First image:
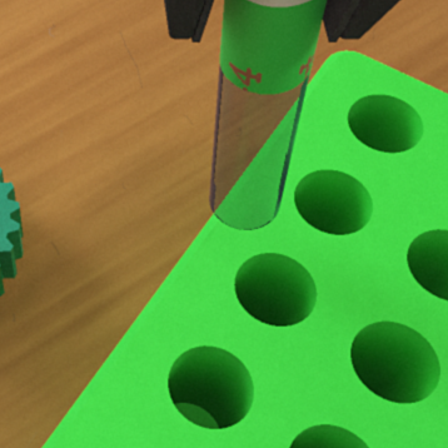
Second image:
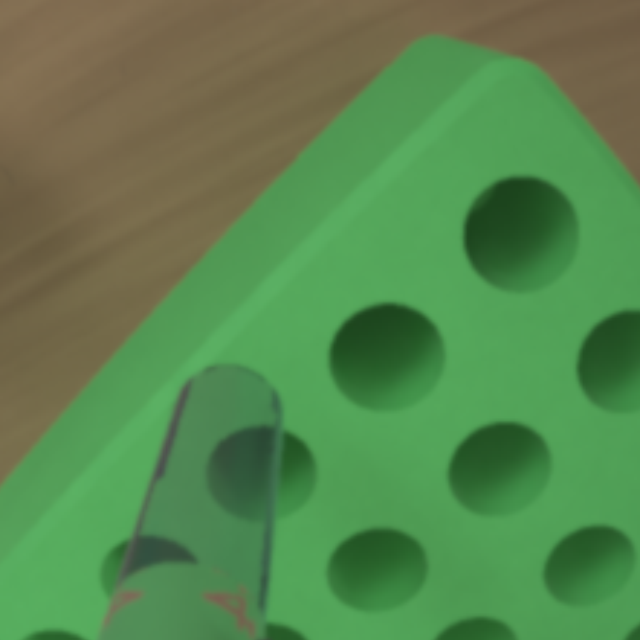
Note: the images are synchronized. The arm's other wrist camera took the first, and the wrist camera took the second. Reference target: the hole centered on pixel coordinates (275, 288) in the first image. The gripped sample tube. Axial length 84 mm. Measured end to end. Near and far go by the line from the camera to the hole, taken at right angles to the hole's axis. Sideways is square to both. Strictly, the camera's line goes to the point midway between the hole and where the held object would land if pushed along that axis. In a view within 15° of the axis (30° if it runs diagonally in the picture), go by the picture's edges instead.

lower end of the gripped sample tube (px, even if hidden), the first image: (244, 202)
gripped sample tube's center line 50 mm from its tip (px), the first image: (271, 20)
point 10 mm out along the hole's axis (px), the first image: (287, 266)
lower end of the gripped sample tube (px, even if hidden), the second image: (229, 411)
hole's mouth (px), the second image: (261, 475)
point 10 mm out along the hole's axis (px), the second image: (264, 515)
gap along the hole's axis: 9.3 mm
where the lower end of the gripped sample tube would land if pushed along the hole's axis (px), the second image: (229, 379)
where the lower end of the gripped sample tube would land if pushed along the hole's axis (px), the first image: (235, 225)
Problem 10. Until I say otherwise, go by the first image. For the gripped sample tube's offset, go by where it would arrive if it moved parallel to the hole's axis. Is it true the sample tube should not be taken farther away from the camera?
Yes
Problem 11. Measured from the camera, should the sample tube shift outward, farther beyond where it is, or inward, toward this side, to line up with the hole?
Inward
